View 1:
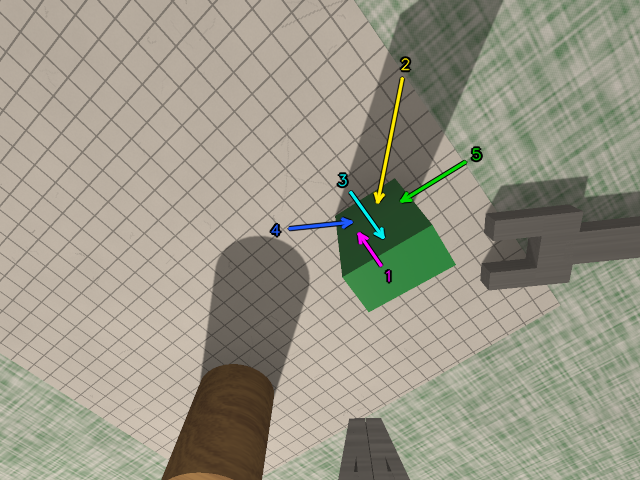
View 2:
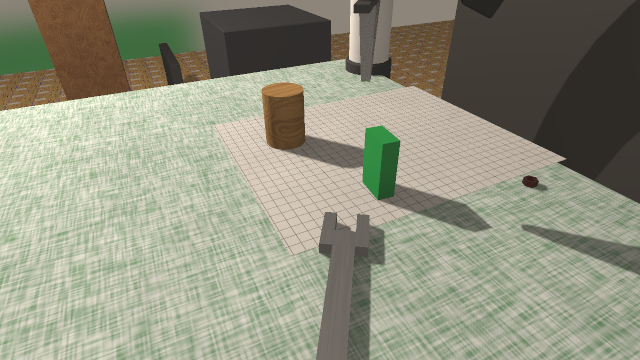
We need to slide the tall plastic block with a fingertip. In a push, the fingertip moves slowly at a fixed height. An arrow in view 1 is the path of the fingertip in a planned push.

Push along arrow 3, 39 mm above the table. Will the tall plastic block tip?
Yes
